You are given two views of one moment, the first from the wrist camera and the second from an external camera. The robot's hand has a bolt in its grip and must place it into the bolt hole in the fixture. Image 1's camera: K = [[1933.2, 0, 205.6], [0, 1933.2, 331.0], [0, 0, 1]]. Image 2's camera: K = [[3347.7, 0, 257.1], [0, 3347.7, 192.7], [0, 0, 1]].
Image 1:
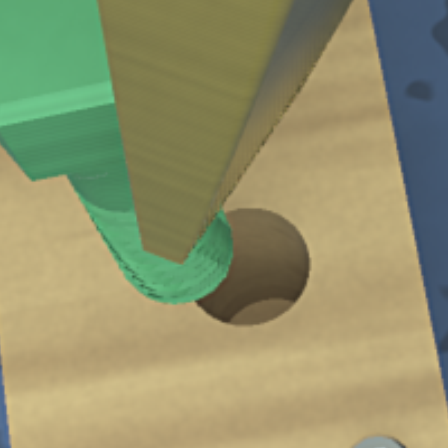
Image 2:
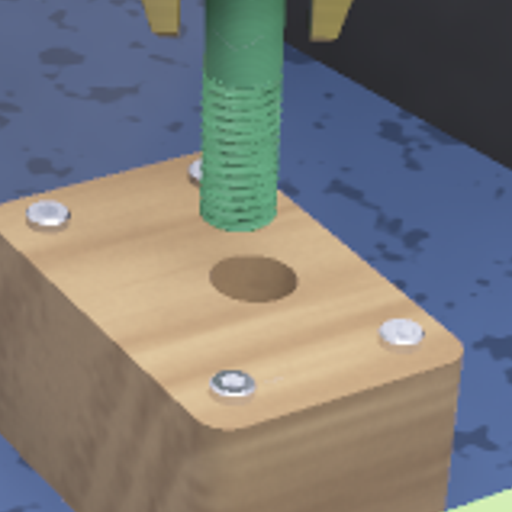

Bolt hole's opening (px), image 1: [247, 266]
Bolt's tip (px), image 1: [177, 251]
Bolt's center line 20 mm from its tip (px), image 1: [115, 128]
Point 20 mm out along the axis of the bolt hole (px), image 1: [211, 153]
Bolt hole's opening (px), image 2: [253, 278]
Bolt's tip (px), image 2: [237, 213]
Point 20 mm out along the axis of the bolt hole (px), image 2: [266, 108]
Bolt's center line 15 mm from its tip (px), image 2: [242, 83]
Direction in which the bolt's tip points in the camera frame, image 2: [-0.03, 0.85, 0.52]
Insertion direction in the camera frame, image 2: [-0.07, 0.86, 0.50]
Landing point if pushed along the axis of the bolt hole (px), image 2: [231, 297]
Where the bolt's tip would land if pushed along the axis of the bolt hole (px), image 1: [197, 301]

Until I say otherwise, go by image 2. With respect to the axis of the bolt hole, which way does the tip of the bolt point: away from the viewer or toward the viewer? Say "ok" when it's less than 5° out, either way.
ok

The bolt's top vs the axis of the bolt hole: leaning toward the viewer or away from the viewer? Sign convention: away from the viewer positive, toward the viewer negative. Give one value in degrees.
-1

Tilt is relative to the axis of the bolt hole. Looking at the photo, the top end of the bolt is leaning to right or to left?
left

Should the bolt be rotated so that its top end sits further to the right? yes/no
yes

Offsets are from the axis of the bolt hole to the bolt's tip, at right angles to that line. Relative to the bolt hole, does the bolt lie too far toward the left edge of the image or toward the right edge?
It lies too far toward the left edge.

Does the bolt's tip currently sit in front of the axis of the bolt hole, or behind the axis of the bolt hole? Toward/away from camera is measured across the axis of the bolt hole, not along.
In front

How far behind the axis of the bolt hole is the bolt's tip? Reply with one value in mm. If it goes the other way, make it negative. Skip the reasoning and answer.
-3.9

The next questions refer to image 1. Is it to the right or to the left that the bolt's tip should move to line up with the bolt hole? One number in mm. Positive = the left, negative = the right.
-4.2

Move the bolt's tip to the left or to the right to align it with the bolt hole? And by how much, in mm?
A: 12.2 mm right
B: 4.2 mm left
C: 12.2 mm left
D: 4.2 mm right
D
